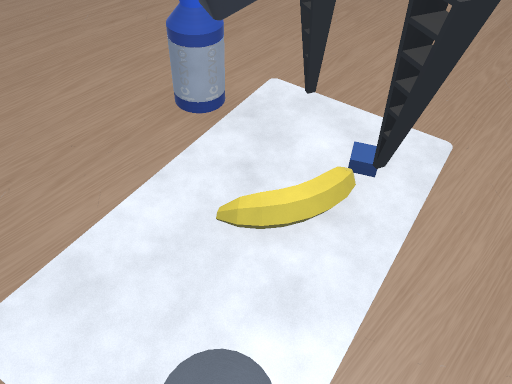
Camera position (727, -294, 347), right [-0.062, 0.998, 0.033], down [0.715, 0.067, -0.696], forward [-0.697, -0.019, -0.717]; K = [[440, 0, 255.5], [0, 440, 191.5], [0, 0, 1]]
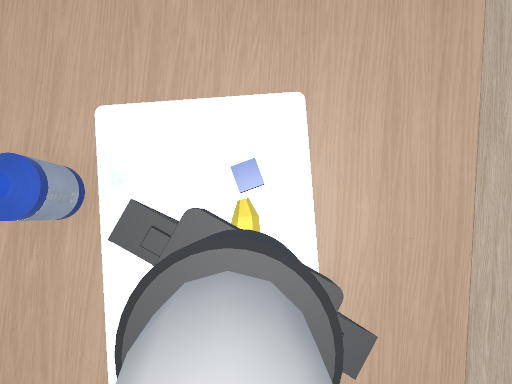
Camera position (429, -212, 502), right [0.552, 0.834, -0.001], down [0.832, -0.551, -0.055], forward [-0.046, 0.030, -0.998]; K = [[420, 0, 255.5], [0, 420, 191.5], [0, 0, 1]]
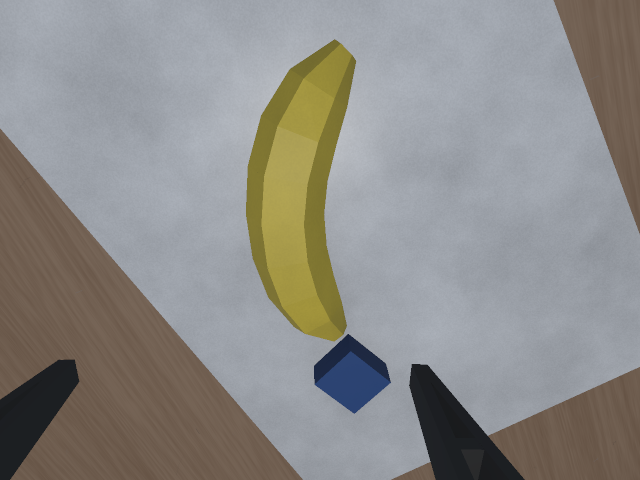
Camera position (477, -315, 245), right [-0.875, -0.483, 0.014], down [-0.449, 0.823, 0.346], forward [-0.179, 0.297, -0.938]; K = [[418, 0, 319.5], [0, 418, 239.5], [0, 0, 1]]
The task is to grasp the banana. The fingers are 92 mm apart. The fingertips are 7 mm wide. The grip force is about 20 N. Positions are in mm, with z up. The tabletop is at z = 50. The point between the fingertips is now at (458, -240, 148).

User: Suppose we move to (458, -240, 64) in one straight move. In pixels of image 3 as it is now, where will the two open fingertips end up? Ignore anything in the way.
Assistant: (174, 254) and (371, 257)

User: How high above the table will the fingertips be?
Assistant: 14 mm

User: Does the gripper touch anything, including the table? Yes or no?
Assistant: No
